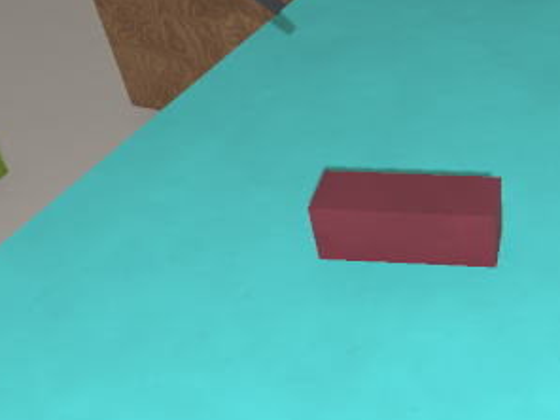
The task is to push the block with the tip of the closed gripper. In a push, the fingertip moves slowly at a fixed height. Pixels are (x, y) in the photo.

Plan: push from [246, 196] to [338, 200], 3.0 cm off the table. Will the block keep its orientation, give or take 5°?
Yes
